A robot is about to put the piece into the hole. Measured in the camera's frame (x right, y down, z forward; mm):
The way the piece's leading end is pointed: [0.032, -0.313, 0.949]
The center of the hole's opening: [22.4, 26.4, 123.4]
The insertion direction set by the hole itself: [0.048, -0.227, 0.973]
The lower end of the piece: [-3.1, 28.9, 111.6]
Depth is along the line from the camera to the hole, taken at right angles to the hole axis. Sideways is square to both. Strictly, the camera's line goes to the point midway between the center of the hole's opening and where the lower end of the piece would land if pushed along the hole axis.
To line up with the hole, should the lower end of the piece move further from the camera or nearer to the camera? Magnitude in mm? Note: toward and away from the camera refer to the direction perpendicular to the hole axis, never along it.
2 mm further
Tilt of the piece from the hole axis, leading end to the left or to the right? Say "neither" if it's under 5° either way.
neither
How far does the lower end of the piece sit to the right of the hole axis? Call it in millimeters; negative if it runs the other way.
-25
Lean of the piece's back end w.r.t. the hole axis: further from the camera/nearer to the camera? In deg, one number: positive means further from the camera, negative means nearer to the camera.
5
